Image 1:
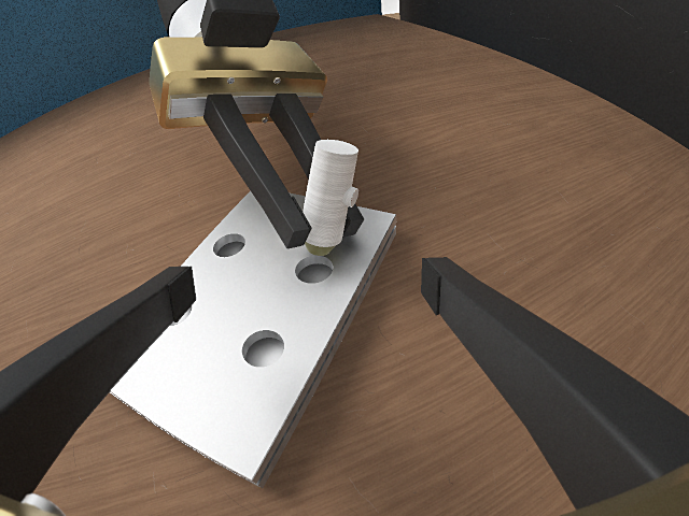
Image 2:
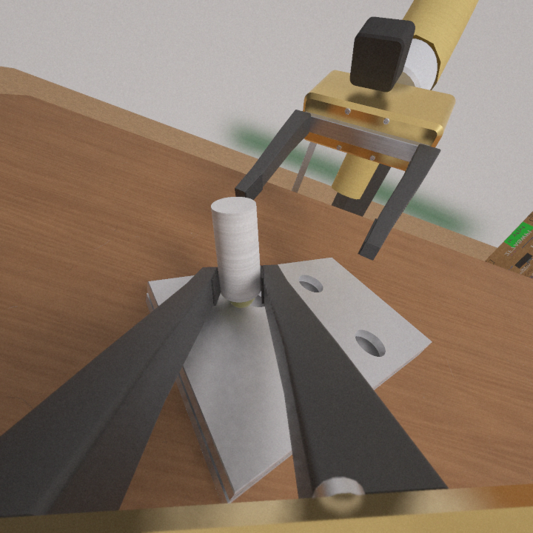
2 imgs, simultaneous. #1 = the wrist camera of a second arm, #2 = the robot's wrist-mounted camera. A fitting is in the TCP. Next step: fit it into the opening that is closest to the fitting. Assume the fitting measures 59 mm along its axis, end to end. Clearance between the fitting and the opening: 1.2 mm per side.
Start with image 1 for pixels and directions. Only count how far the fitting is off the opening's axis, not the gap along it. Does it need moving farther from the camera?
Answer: No.
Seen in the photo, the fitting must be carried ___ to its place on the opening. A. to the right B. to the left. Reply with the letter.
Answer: B
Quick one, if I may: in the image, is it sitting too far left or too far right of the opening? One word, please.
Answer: right
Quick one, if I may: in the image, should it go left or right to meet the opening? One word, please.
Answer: left
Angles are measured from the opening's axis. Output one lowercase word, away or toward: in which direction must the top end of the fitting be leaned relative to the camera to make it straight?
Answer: toward
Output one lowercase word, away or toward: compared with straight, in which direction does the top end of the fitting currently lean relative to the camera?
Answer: away
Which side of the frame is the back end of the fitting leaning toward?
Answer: Right
